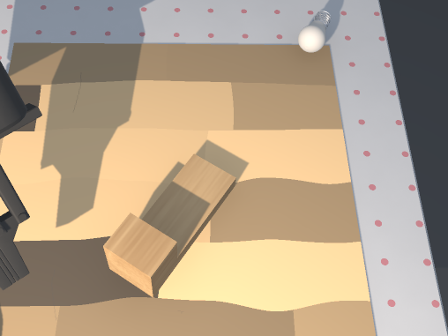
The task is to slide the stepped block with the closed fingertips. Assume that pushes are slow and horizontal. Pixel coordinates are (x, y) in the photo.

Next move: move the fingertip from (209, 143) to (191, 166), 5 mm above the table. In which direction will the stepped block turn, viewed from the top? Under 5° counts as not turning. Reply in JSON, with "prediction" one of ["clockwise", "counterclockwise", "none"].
{"prediction": "none"}
